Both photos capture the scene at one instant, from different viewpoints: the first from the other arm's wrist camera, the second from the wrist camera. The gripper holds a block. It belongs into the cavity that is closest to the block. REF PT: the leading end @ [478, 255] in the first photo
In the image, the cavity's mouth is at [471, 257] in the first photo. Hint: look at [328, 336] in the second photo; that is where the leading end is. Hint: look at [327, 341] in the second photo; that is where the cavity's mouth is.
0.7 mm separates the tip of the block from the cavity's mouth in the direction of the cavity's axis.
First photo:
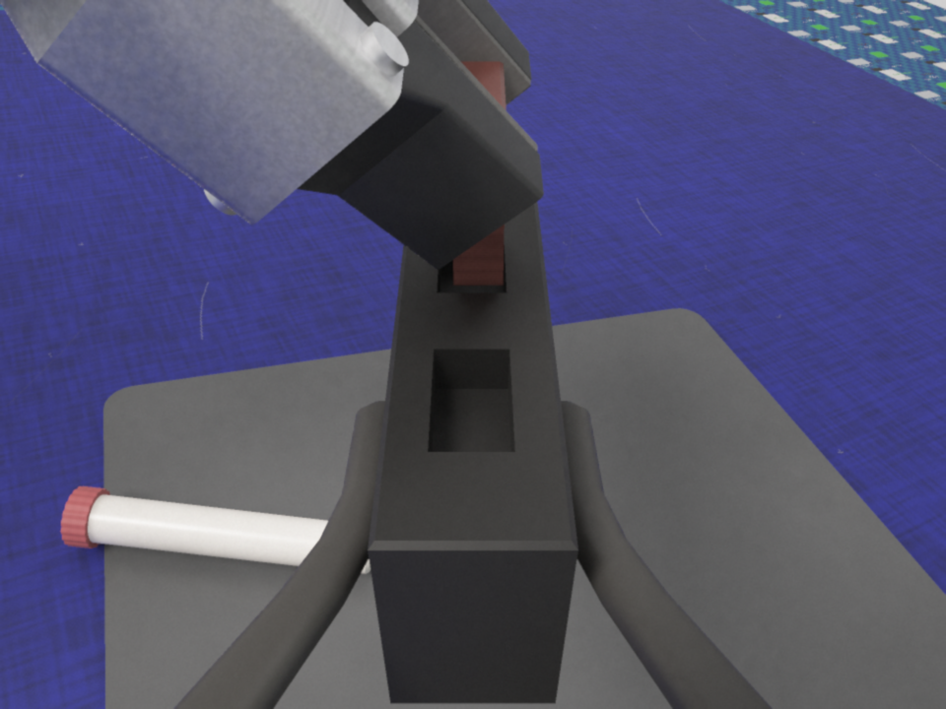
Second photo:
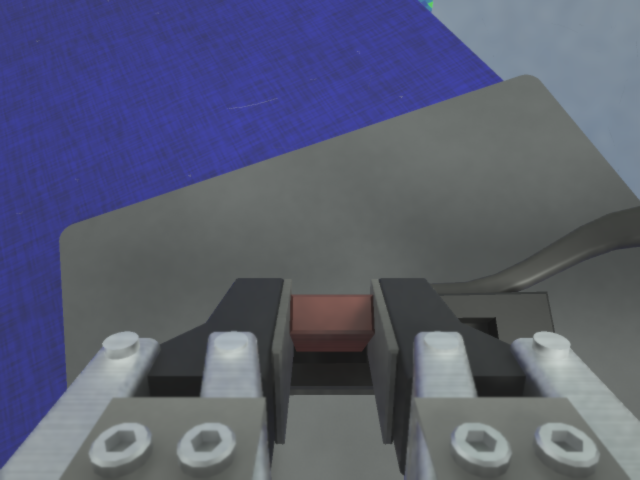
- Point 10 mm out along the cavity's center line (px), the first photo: [471, 201]
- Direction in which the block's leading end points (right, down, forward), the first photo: [0.01, 0.69, 0.72]
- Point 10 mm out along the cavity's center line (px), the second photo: [324, 334]
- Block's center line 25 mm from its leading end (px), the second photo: [331, 316]
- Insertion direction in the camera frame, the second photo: [0.08, 0.36, 0.93]
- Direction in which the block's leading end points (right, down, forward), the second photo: [0.00, 0.36, 0.93]
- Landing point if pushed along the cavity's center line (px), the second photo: [329, 337]
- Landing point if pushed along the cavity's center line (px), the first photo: [478, 258]

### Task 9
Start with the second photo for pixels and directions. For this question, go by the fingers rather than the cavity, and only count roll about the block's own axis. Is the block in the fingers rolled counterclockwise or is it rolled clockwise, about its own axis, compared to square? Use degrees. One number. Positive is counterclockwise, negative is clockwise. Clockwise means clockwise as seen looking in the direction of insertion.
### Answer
0

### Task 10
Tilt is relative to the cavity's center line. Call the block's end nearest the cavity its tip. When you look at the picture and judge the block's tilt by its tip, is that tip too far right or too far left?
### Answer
The tip is too far left.

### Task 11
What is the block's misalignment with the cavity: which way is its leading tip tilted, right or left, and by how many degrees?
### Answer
Left, 5 degrees

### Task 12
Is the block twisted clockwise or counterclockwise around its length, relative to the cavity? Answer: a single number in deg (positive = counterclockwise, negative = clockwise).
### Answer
0

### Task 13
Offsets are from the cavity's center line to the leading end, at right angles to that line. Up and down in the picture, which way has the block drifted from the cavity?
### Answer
Up

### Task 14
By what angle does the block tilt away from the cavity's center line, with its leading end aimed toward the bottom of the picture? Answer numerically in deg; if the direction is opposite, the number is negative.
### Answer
-1

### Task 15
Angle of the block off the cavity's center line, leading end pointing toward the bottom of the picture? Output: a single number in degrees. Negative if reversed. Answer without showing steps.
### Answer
-1
